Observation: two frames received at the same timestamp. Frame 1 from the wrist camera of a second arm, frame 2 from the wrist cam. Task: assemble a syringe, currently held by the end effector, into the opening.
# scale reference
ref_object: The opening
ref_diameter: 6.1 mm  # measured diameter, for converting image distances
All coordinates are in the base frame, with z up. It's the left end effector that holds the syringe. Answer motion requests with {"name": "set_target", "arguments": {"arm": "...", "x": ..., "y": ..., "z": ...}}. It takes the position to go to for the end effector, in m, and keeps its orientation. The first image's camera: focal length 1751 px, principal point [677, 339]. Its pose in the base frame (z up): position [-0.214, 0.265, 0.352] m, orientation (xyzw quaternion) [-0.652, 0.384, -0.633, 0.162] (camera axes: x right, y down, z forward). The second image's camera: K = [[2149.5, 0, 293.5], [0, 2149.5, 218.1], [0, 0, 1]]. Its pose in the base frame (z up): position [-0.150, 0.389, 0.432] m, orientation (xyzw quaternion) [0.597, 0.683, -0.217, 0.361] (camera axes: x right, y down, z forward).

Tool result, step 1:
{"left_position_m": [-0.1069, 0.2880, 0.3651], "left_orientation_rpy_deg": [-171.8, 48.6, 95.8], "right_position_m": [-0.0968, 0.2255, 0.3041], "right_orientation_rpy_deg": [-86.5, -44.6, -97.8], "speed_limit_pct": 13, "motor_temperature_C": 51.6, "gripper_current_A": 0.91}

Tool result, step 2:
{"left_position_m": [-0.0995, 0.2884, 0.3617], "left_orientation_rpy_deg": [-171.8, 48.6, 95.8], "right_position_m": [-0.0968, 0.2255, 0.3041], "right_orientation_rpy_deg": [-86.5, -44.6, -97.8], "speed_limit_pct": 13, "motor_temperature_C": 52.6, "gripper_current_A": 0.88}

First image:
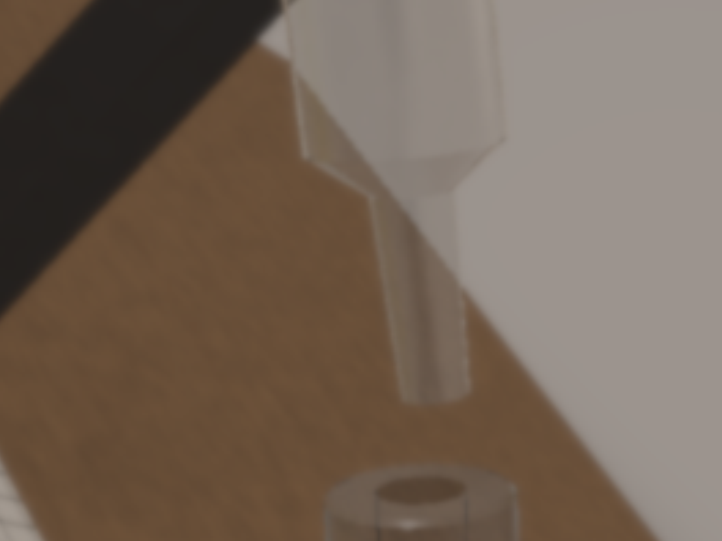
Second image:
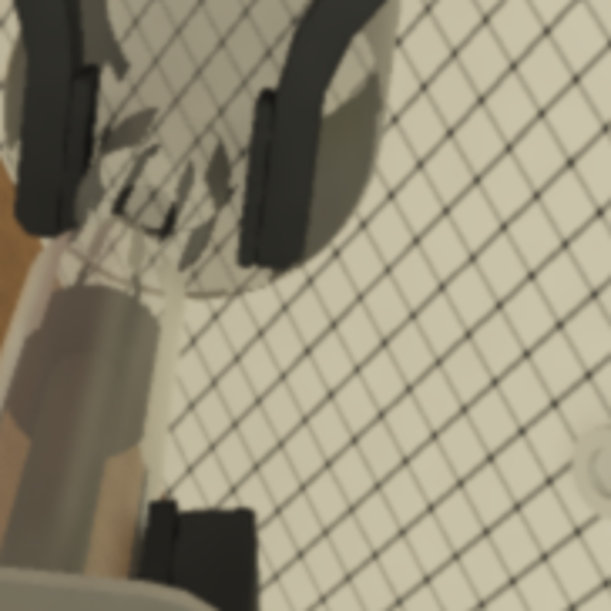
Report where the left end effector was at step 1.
[-0.1069, 0.2880, 0.3651]
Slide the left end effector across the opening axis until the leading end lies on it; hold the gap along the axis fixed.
{"name": "set_target", "arguments": {"arm": "left", "x": -0.0996, "y": 0.2892, "z": 0.3609}}
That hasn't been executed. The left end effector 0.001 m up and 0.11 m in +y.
{"name": "set_target", "arguments": {"arm": "left", "x": -0.0995, "y": 0.3984, "z": 0.3627}}
